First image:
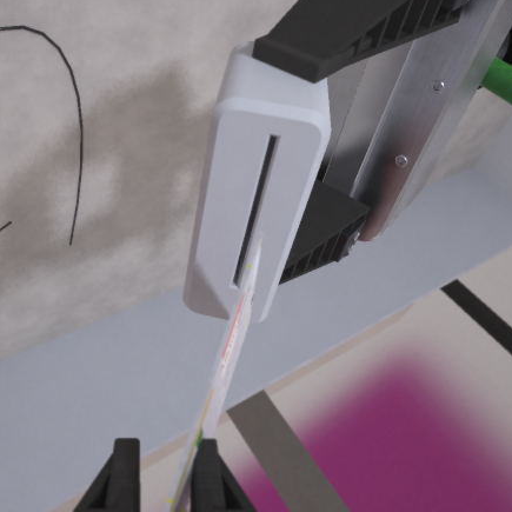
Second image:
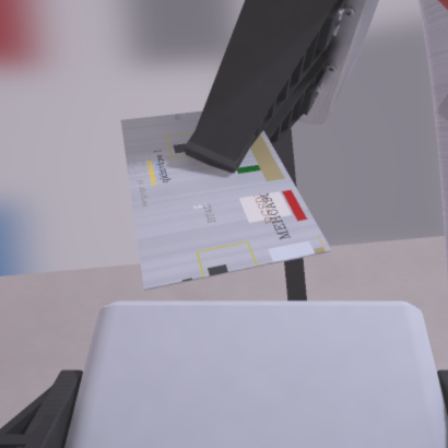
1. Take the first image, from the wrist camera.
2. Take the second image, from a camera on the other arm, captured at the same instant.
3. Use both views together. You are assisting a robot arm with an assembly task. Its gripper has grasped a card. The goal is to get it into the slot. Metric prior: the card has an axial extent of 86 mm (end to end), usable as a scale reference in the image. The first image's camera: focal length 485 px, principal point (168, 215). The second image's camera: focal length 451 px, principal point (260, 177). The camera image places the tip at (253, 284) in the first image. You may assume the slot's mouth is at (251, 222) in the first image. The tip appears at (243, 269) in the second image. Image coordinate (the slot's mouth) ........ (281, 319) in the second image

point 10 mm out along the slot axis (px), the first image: (248, 247)
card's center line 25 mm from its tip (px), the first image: (224, 372)
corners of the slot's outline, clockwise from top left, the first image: (269, 139), (276, 140), (237, 286), (231, 285)
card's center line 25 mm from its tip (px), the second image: (221, 209)
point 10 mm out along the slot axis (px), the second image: (280, 284)
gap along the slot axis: 12.8 mm
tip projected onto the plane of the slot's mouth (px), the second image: (241, 313)
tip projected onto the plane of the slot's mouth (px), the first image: (257, 251)
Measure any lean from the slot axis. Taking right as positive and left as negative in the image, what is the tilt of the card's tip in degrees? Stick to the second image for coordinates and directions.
17°
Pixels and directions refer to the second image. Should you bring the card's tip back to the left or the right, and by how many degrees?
The left, 17°
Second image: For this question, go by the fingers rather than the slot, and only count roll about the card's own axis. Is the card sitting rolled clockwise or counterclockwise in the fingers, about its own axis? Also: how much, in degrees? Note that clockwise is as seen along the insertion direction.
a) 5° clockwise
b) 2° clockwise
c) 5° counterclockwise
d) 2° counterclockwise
c
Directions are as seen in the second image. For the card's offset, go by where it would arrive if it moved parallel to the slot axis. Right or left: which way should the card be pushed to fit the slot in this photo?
It should be pushed to the right.
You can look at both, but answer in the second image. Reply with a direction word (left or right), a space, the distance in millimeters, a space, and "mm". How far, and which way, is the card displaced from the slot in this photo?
left 10.3 mm
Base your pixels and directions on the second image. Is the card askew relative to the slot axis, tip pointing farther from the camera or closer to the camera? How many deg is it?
9° closer
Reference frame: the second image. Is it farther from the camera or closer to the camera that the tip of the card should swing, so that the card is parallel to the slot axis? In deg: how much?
9° farther
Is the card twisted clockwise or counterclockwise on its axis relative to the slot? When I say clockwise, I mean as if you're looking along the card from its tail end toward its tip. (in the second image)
counterclockwise
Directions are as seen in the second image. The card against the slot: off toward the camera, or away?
toward the camera
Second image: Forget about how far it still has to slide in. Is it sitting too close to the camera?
Yes
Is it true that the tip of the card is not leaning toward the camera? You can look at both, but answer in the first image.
No
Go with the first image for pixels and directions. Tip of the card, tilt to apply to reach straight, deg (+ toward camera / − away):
-17°
